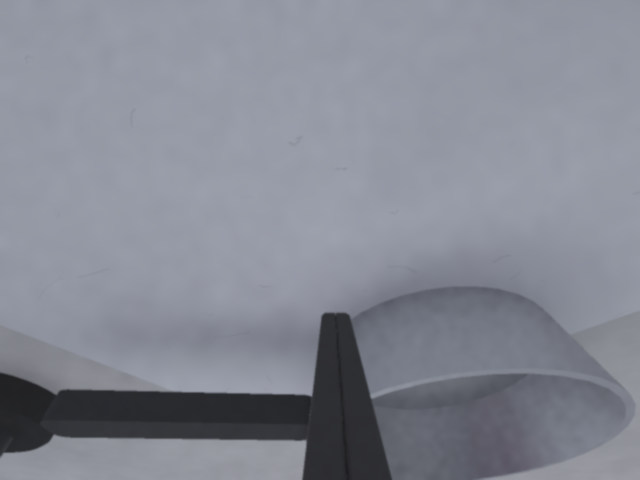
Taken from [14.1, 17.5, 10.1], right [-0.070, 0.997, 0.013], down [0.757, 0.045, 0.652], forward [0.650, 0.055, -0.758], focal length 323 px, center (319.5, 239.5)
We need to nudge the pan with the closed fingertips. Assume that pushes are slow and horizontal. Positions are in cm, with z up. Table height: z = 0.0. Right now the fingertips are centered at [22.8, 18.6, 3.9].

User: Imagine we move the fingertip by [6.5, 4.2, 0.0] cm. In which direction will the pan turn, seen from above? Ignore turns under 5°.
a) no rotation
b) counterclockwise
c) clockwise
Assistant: a

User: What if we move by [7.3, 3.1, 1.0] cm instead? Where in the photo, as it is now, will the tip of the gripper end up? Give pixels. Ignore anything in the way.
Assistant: [388, 437]

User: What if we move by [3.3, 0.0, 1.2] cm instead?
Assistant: [327, 404]

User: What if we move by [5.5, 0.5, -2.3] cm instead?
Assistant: [331, 350]

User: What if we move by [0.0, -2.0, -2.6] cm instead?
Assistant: [279, 261]
